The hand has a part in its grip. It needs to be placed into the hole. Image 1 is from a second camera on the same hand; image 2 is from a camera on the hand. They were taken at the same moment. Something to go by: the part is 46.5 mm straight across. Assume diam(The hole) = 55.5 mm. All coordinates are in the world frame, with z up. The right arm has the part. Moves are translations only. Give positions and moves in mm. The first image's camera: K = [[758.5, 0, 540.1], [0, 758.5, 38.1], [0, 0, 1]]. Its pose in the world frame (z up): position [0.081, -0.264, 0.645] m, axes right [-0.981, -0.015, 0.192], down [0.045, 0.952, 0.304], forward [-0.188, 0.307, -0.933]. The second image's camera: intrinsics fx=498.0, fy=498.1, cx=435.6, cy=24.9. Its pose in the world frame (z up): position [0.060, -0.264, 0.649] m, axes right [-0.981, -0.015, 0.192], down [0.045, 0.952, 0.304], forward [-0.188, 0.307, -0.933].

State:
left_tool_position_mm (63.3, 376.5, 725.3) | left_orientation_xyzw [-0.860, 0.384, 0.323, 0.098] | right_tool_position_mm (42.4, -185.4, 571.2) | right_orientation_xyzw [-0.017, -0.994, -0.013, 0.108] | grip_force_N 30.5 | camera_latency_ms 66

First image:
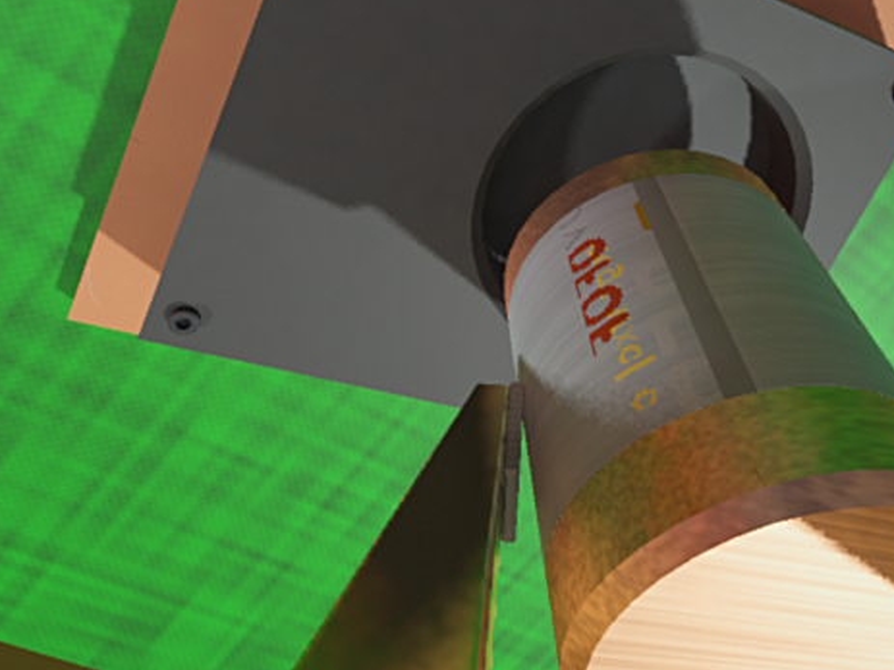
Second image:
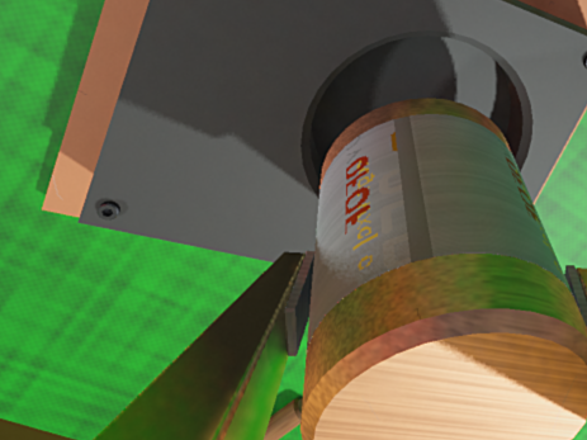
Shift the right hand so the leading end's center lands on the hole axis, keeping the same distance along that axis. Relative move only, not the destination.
(-1.8, -5.7, 0.0)
